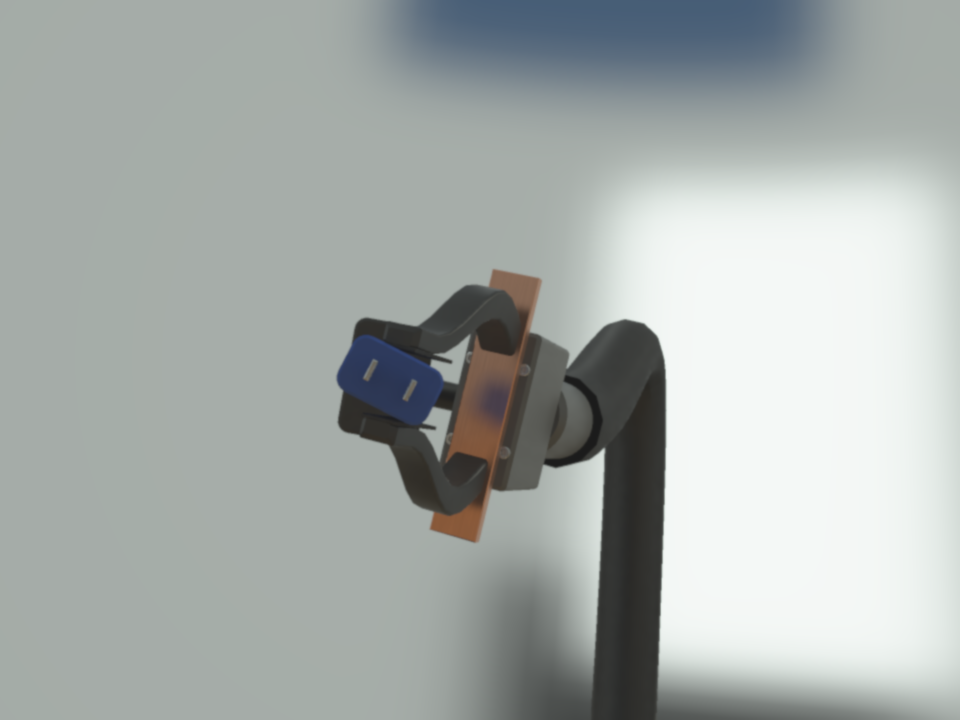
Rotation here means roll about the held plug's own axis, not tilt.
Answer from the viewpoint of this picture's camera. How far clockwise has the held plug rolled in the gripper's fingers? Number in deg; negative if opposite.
14
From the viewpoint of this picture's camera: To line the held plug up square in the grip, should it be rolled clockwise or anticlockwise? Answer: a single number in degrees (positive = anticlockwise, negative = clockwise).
14
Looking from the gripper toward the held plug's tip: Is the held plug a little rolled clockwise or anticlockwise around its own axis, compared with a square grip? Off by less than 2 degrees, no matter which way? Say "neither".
Anticlockwise
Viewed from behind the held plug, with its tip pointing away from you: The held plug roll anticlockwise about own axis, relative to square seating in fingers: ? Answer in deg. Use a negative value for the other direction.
14
